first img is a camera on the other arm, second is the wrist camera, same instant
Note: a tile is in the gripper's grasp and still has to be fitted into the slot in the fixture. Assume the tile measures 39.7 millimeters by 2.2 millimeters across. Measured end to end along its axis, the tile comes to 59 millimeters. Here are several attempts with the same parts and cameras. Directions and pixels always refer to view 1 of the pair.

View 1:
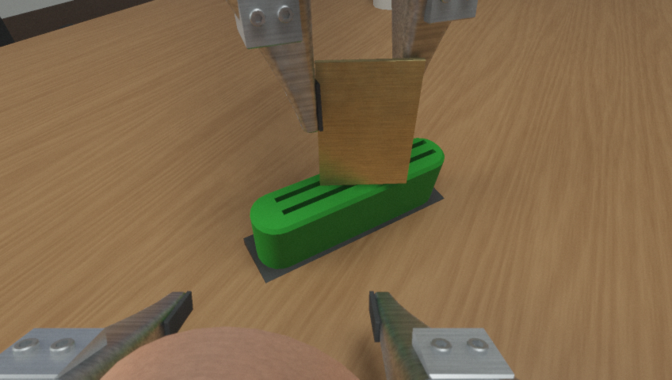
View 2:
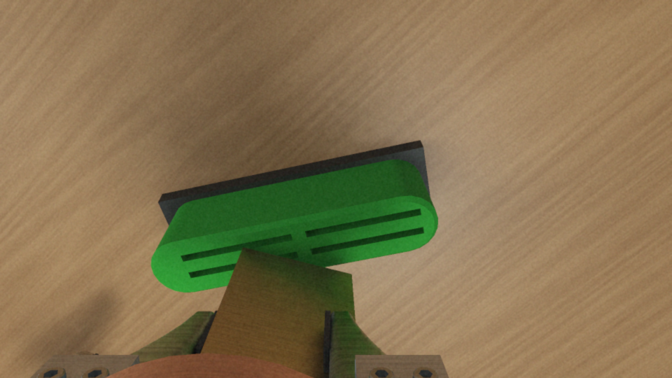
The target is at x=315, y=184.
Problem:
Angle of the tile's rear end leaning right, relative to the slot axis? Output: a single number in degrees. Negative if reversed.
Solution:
-4

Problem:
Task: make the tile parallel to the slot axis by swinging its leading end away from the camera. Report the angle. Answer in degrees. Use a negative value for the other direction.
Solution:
7

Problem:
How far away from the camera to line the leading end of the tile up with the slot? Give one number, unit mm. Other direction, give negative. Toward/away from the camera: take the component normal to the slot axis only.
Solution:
-2.6

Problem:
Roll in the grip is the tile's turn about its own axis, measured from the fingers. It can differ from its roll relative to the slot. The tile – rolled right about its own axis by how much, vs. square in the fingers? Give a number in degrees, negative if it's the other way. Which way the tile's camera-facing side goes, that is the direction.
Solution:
-16

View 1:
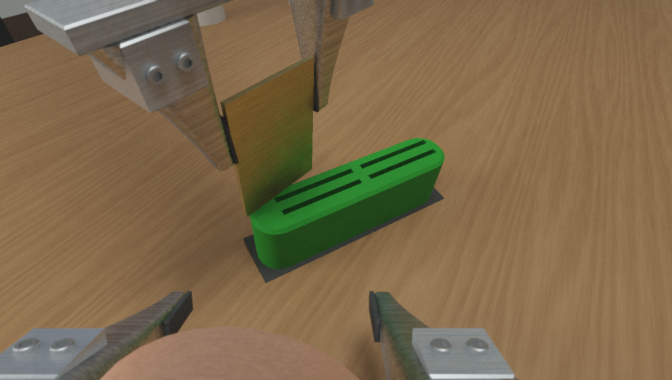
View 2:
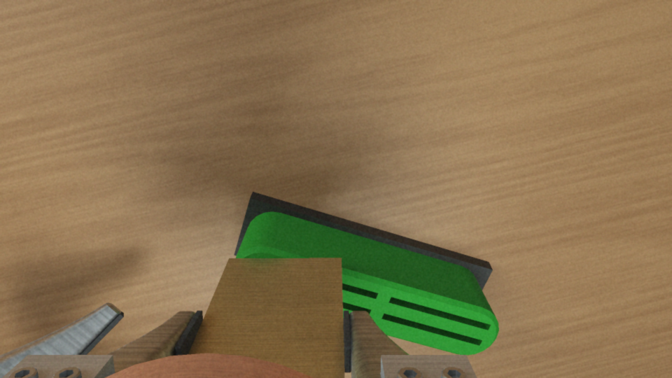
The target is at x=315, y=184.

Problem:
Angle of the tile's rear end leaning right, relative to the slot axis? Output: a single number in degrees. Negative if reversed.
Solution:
0

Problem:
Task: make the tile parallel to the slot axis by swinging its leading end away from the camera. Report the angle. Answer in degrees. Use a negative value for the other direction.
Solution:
0

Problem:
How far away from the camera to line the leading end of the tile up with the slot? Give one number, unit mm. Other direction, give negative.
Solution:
3.1

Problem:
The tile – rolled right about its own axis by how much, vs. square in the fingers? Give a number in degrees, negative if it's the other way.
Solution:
0

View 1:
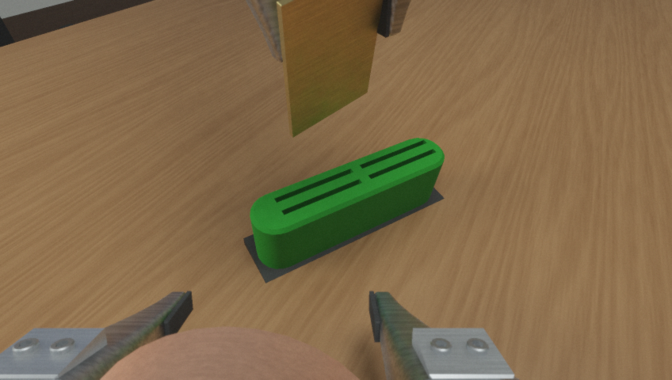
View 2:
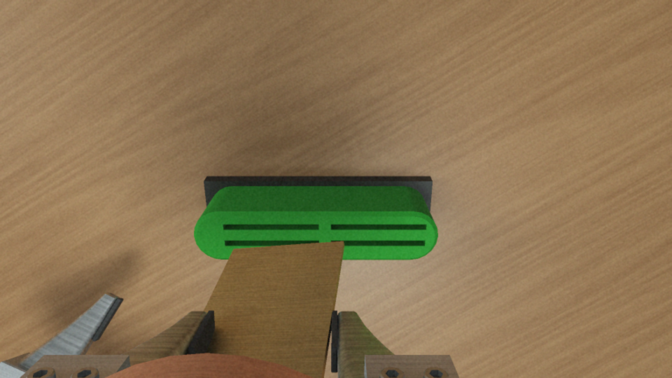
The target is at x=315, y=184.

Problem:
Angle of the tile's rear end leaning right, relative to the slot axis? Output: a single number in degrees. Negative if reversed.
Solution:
-1

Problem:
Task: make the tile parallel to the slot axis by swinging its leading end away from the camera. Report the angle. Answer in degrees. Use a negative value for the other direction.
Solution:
-12

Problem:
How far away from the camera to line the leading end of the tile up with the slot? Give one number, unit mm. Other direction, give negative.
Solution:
-12.3

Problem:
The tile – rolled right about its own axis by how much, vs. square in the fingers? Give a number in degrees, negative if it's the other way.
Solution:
10

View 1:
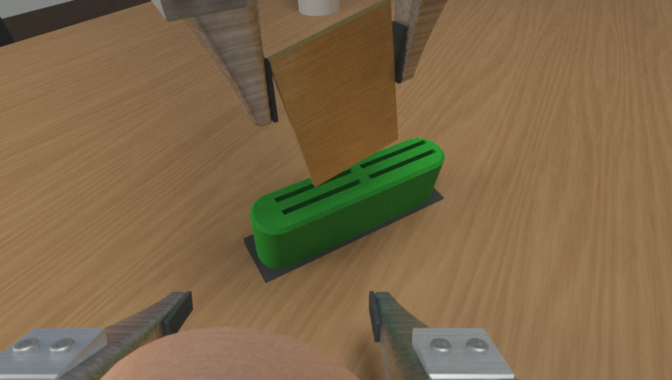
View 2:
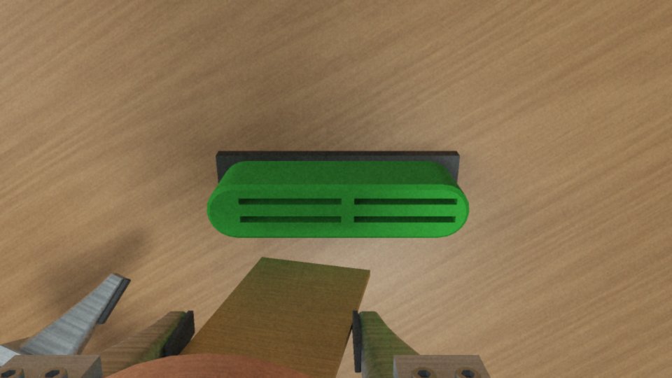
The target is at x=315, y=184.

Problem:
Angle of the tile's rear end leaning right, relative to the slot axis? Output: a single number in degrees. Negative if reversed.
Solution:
-13

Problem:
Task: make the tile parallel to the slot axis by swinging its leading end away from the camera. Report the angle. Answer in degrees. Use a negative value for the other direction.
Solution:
-5

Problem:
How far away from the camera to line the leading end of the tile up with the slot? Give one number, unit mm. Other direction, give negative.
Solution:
6.3

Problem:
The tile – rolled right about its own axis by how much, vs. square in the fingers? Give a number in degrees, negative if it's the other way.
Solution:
0
